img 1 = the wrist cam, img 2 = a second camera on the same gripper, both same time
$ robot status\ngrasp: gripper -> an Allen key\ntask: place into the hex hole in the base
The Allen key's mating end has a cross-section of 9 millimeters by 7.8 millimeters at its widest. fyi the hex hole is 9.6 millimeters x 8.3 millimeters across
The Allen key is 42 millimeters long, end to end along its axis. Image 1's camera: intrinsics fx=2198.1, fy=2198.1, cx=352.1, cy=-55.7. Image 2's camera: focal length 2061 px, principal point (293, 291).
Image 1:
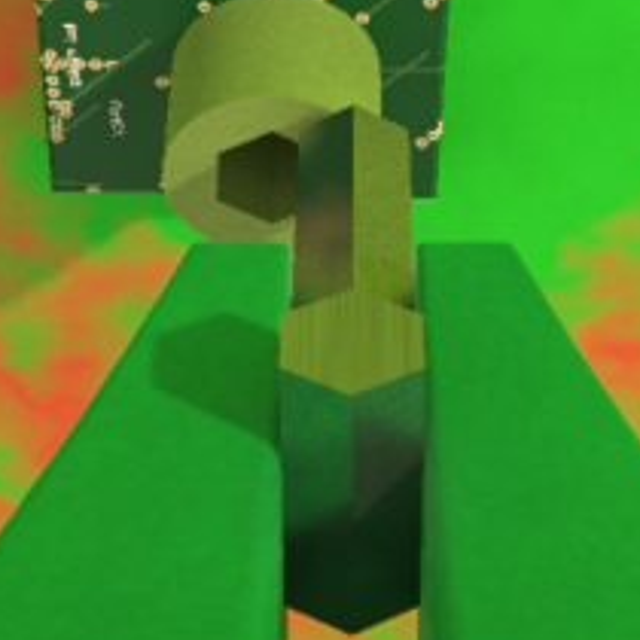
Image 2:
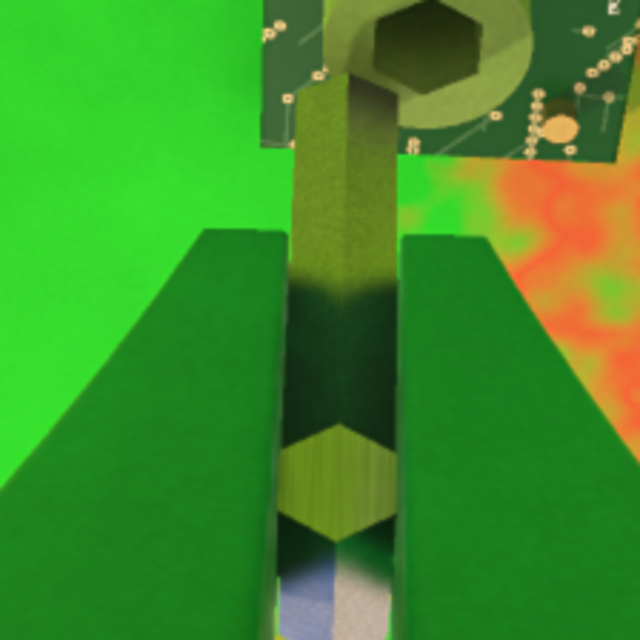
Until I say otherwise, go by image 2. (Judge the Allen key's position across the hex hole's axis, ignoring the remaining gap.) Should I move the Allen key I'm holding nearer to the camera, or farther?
I should move it nearer.
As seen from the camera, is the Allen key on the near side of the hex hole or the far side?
far
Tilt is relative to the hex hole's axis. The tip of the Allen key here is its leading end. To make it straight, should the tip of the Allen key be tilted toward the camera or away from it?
The tip should be tilted 9.2° away from the camera.
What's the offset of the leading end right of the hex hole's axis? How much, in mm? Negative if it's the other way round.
-6.2
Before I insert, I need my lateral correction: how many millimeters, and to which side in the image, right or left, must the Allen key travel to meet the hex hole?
6.2 mm, right
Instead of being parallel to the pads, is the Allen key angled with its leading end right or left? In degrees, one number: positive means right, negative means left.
-0.2
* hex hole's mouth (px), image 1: (271, 178)
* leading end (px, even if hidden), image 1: (353, 152)
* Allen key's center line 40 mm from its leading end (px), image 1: (351, 555)
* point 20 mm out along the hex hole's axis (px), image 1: (263, 387)
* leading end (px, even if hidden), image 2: (347, 106)
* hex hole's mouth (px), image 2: (427, 47)
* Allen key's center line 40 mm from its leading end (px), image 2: (335, 553)
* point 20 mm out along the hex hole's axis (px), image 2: (429, 219)
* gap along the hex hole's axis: 2.0 mm
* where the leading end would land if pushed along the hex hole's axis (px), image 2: (347, 90)
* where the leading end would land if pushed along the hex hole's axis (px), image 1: (353, 133)
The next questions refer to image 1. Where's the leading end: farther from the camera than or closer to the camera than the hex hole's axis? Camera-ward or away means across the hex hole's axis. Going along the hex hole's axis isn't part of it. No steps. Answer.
closer
